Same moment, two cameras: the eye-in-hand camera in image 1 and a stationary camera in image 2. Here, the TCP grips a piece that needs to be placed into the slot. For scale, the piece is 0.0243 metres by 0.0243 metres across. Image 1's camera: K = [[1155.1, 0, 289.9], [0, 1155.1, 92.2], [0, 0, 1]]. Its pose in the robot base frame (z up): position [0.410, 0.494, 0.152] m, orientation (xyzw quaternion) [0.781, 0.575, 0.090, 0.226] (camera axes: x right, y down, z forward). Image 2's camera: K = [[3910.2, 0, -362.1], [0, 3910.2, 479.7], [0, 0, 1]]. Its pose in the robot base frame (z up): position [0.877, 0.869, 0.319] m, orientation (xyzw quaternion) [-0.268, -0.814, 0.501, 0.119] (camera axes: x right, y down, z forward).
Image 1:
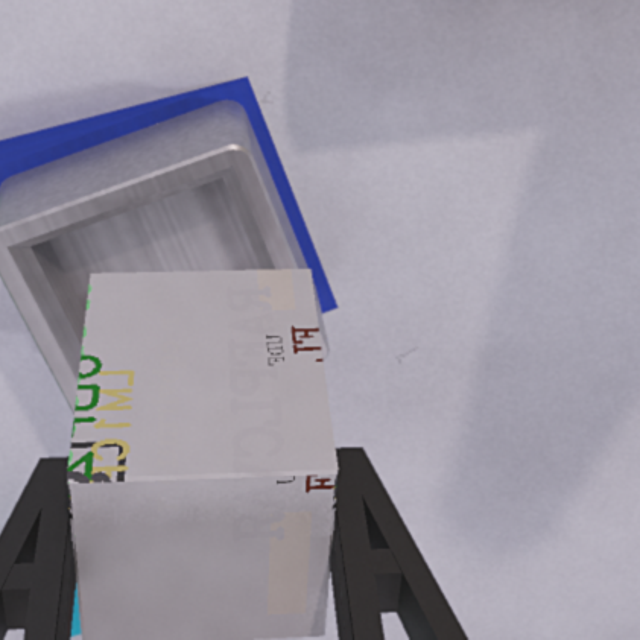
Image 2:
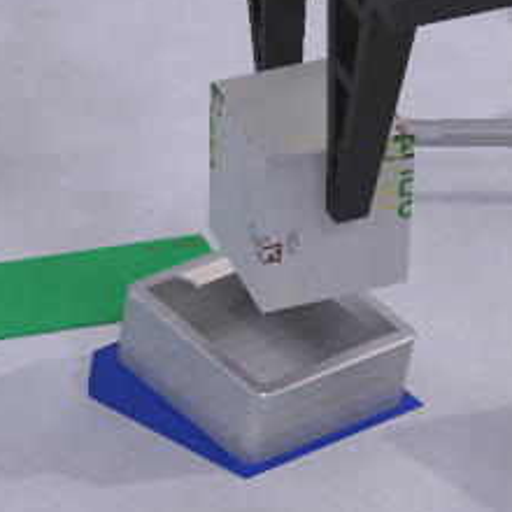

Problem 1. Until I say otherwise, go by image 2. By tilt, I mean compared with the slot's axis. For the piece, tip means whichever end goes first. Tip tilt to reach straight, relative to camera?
2° toward the camera.
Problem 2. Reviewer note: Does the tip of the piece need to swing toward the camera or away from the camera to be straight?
The tip needs to swing 2° toward the camera.
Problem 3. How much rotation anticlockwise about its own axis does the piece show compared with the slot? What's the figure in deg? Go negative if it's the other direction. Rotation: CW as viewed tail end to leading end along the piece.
-20
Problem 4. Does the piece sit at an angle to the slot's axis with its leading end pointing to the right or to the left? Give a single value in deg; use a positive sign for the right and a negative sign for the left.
8
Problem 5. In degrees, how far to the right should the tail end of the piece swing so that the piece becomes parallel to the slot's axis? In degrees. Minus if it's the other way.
8
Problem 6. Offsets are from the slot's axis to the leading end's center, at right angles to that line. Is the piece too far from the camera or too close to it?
Too close to the camera, by 3.0 mm.
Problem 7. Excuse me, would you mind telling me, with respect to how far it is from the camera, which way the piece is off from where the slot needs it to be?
Too near the camera
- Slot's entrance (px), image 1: (163, 301)
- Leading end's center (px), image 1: (202, 350)
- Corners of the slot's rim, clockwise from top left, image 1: (28, 254), (223, 185), (290, 345), (108, 409)
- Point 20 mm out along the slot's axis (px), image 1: (164, 400)
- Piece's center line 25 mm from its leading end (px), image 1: (203, 530)
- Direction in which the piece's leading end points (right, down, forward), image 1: [-0.07, -0.51, 0.86]
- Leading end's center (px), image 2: (306, 255)
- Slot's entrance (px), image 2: (271, 308)
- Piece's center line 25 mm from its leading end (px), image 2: (310, 127)
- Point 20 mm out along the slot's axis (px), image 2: (291, 208)
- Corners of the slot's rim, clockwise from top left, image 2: (161, 291), (279, 246), (382, 326), (264, 374)
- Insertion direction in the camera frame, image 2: [-0.06, 0.77, 0.63]
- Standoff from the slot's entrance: 13.7 mm
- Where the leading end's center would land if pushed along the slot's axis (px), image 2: (292, 323)
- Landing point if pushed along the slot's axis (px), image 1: (198, 287)
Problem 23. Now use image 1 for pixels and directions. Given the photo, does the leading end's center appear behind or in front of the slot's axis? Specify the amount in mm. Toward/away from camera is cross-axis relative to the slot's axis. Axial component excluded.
In front, 1.9 mm
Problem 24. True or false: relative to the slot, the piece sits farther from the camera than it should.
False
